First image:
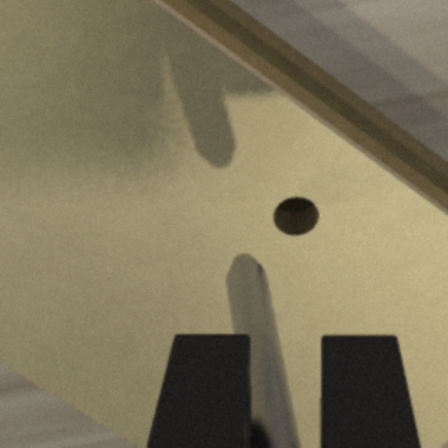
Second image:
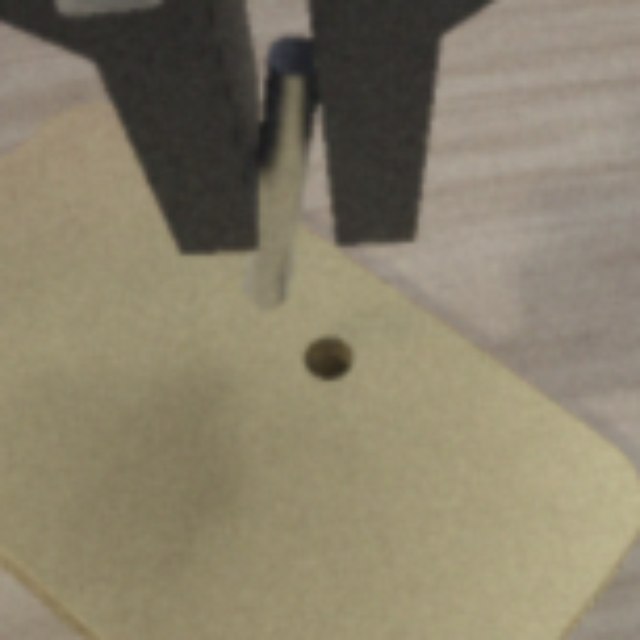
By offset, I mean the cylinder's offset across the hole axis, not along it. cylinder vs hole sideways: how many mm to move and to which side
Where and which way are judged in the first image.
6 mm, right
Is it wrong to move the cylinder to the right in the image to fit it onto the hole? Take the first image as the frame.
No
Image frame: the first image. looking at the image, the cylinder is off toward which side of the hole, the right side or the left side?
the left side
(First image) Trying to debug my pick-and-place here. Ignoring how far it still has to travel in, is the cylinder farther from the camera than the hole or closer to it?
Closer
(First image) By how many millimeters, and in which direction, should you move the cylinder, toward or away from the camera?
2 mm away from the camera
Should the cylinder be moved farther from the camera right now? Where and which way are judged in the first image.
Yes
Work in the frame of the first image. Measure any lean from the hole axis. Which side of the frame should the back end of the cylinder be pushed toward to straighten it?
Left
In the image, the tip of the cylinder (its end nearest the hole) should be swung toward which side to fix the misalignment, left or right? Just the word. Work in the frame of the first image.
right
